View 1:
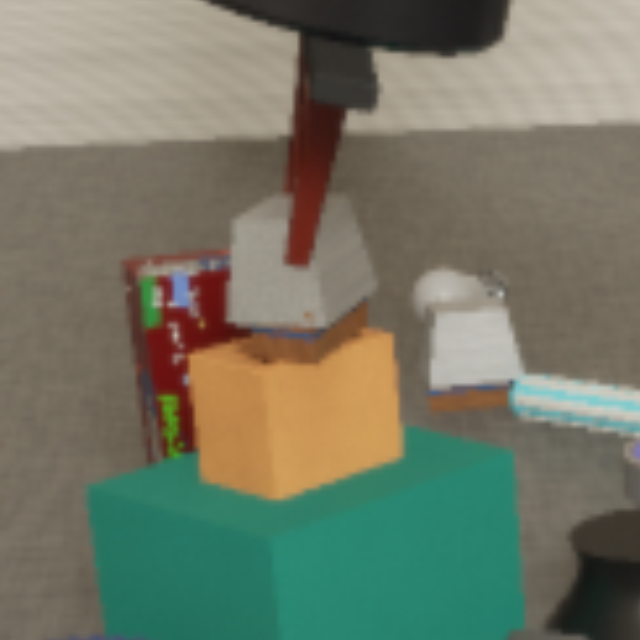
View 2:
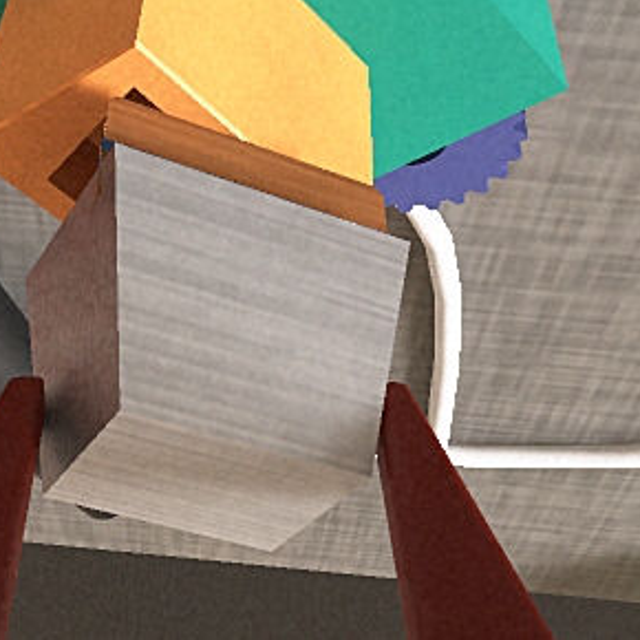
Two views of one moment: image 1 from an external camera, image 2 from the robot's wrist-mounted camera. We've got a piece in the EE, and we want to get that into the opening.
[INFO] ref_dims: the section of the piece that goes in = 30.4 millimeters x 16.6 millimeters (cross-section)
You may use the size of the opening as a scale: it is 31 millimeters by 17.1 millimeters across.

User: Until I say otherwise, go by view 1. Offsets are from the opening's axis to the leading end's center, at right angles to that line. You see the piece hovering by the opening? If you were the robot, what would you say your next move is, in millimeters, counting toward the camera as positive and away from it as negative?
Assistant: -4.5 mm
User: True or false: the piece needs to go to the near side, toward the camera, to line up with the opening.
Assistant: False
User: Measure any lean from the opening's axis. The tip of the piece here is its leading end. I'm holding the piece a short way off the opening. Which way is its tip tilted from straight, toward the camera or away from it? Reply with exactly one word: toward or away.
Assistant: away
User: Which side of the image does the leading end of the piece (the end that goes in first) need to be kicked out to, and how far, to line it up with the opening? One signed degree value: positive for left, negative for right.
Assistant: 1.7°
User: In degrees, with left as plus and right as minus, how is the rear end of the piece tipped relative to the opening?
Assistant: +1.7°
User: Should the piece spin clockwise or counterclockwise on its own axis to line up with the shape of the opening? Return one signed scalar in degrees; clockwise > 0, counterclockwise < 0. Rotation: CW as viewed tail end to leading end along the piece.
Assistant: 23.8
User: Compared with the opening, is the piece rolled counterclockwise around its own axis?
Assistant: yes
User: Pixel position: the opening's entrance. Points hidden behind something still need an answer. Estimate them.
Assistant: (290, 343)
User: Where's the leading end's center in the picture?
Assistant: (309, 344)
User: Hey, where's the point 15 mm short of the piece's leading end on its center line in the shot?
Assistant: (301, 281)
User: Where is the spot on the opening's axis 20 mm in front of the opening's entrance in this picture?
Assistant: (282, 258)
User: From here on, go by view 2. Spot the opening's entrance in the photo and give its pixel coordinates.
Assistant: (173, 203)
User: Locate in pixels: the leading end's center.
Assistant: (214, 186)
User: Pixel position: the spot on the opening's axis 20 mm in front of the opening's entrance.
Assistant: (152, 368)
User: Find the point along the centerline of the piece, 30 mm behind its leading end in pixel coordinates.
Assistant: (203, 464)
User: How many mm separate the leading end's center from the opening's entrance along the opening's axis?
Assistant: 0.8 mm
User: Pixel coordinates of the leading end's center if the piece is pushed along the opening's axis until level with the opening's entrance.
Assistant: (215, 181)
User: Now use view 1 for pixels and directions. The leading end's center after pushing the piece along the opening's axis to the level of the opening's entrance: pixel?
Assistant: (309, 347)
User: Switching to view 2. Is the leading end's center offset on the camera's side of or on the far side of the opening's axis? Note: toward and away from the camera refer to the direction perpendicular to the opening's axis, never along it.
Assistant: camera's side
